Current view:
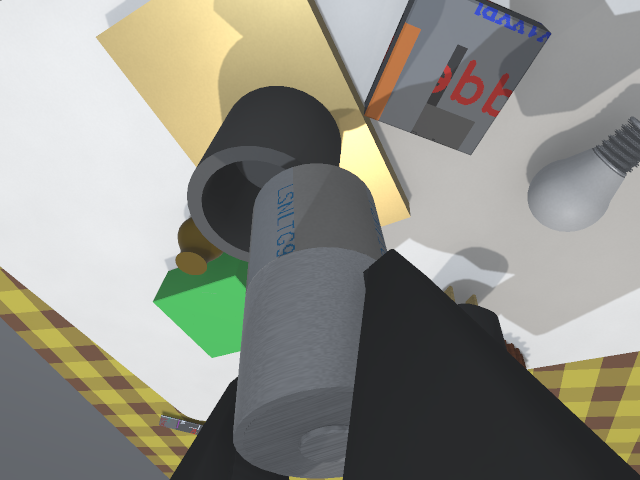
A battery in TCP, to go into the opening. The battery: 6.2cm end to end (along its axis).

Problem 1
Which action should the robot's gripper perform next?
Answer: Swing the battery's back end 8.8 degrees left, pivoting on its tip. Shift the battery 14.9 mm left and 7.2 mm farther from the camera. Then slide it straight in.
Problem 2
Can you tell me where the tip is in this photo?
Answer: x=314, y=215
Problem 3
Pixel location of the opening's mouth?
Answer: x=259, y=211
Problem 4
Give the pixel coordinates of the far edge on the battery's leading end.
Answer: x=301, y=258
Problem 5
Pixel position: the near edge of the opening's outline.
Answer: x=269, y=163
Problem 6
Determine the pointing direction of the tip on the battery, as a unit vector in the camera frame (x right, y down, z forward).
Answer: [-0.06, -0.65, 0.75]
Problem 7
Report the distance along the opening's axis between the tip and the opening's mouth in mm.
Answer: 4.4 mm
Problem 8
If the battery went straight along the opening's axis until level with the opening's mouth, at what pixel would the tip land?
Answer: x=316, y=205
